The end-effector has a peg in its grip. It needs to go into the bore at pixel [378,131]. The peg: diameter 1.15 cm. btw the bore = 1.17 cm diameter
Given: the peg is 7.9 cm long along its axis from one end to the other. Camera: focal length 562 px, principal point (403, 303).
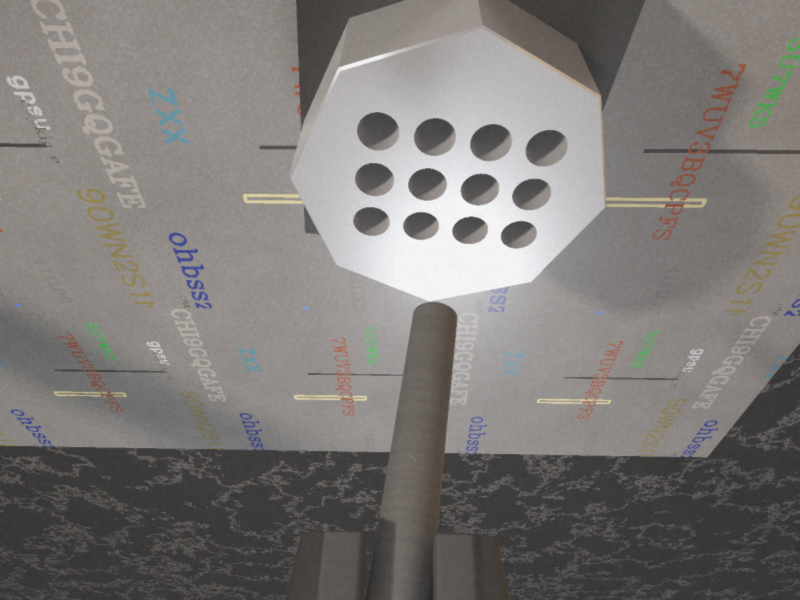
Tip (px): (435, 315)
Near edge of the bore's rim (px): (377, 112)
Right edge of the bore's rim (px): (399, 132)
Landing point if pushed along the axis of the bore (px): (432, 211)

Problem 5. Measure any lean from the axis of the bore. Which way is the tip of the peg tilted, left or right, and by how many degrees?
Right, 7 degrees

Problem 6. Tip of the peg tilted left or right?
Right

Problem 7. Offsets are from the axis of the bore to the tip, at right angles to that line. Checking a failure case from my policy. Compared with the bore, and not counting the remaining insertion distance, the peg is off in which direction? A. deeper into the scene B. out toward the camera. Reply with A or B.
A

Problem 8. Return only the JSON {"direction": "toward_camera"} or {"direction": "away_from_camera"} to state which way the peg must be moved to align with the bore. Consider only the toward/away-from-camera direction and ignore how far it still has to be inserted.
{"direction": "toward_camera"}

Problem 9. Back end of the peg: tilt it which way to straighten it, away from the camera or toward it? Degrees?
Toward the camera, 2°
